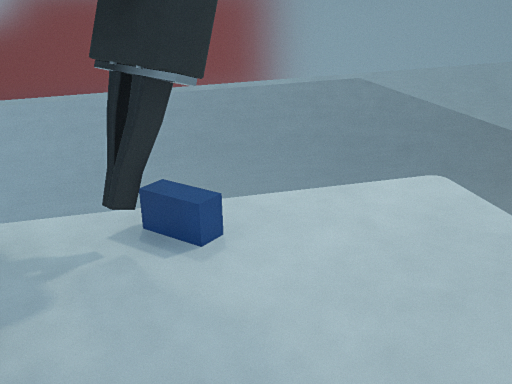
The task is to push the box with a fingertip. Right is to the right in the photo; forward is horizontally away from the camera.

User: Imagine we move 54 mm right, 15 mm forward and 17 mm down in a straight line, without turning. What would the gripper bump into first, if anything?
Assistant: The box
